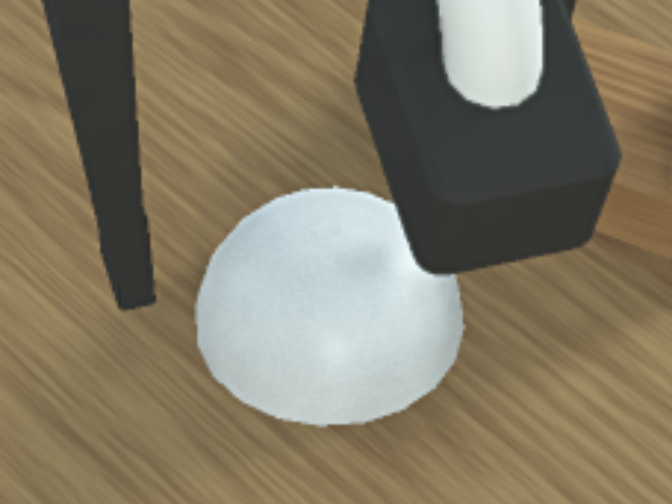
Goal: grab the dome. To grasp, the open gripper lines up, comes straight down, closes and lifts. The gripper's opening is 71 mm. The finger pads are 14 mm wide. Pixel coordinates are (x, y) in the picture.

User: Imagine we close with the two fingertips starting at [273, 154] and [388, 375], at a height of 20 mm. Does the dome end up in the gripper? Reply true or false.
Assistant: false
